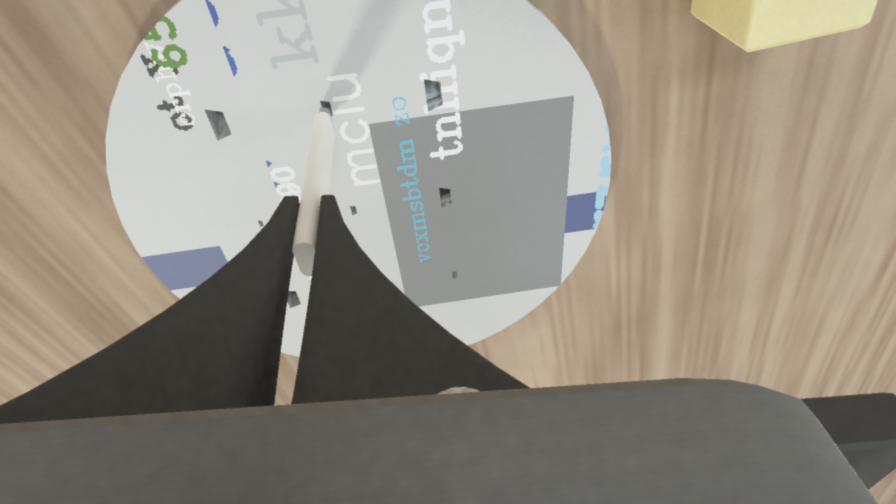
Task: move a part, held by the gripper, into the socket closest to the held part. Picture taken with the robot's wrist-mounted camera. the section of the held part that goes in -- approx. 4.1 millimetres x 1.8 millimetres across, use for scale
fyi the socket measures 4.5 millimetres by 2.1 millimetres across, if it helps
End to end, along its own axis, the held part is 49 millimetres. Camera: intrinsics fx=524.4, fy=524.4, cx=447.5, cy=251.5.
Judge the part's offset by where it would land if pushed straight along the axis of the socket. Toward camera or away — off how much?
1 mm away from the camera.
